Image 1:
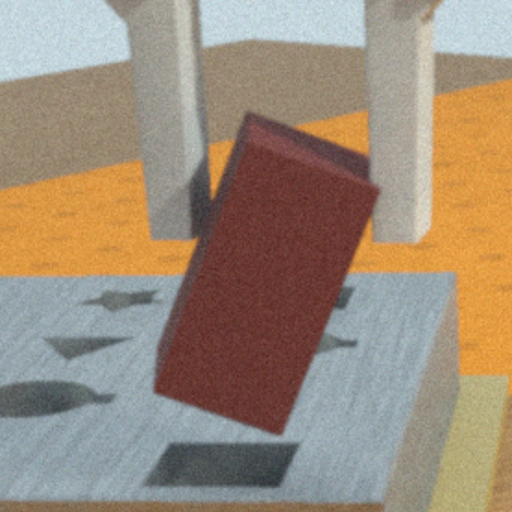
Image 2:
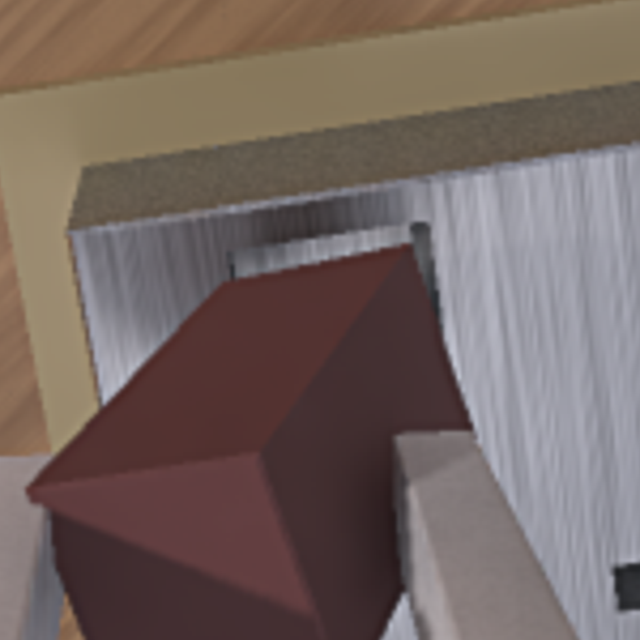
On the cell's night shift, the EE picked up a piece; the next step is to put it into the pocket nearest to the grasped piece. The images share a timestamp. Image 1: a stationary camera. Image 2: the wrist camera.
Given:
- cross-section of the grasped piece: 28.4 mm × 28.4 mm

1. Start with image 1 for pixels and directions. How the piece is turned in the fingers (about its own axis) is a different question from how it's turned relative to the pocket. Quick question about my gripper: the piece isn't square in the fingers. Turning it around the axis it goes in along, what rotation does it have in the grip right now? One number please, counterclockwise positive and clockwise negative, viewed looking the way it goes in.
18°
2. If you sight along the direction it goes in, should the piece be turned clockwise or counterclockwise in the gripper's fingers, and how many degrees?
Clockwise, 18 degrees
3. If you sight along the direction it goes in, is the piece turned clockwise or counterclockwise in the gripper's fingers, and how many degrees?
Counterclockwise, 18 degrees
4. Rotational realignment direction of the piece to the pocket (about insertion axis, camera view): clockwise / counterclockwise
clockwise
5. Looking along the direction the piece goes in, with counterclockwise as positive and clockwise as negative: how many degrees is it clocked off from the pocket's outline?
11°
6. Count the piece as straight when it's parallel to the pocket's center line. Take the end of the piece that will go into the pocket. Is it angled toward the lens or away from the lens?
Away from the lens
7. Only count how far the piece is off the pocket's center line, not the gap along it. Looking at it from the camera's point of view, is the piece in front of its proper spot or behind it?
front
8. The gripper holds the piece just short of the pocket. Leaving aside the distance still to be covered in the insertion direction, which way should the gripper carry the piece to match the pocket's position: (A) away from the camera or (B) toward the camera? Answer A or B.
A
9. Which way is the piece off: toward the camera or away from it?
Toward the camera, 3.2 mm.
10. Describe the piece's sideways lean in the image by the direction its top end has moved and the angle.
Right, 23°
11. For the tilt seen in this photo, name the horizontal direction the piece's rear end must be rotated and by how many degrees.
Left, 23°
